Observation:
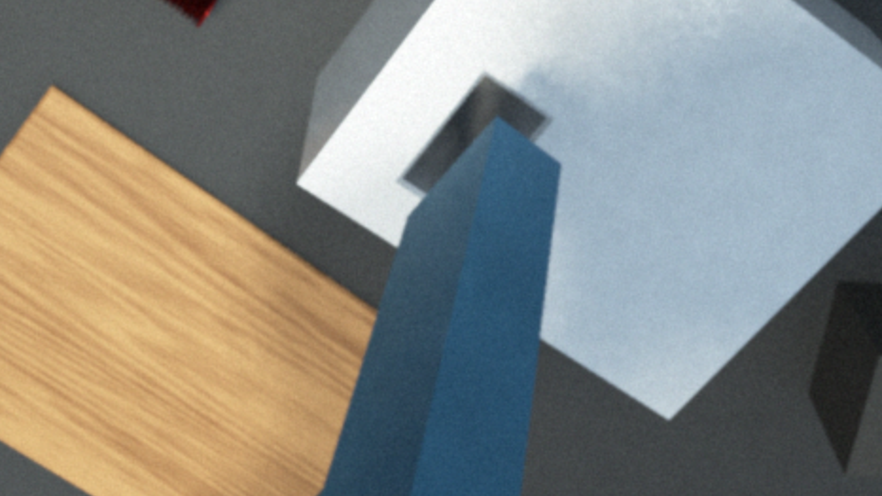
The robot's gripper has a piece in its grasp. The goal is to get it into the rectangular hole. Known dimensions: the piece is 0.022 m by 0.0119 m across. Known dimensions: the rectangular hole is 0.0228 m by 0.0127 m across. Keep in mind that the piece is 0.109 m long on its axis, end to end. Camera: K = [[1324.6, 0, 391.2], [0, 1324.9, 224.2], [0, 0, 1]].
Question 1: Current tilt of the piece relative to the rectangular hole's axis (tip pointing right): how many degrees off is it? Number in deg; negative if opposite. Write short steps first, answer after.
Tip at [483, 186]
50 mm back along its center line: [437, 393]
If it were straight, that would be at [501, 375]
The difference has a component of 65.8 px left
At about 8.61 px/mm, that's 65.8 / 8.61 = 7.6 mm
Its rear end leans asin(7.6 / 50) = 9° that way, so its tip points right
Answer: 9
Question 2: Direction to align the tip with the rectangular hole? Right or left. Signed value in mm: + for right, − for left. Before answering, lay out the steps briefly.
Tip at [483, 186], rectangular hole at [473, 150]
Gap along the axis ≈ 21.0 mm
Pushed straight in, it lands at [478, 130]
Its miss has a component of 6.5 px right
Scale that way ≈ 6.12 px/mm
Offset = 6.5 / 6.12 = 1.1 mm
Answer: -1.1
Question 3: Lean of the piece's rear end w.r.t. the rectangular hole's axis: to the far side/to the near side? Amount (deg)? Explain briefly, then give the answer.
Tip at [483, 186]
50 mm back along its center line: [437, 393]
If it were straight, that would be at [501, 375]
The difference has a component of 16.3 px to the far side
At about 7.15 px/mm, that's 16.3 / 7.15 = 2.3 mm
Its rear end leans asin(2.3 / 50) = 3° that way, so its tip points to the near side
Answer: Far side, 3°
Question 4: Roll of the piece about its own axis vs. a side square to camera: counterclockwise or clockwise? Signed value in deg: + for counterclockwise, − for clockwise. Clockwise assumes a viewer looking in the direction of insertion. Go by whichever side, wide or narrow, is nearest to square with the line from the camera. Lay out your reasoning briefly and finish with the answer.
Across its tip, its midline runs from [458, 167] to [508, 204]
Square to the camera, that would run from [452, 179] to [515, 193]
So it's rolled about 27° clockwise
Answer: -27
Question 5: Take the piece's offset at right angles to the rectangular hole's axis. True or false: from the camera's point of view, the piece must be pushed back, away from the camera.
True
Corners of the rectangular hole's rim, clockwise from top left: [484, 76], [547, 119], [462, 220], [401, 180]
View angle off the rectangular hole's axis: 24°
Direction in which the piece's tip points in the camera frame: [0.17, -0.51, 0.84]
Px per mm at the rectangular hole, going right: 6.1
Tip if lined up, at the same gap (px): [478, 208]
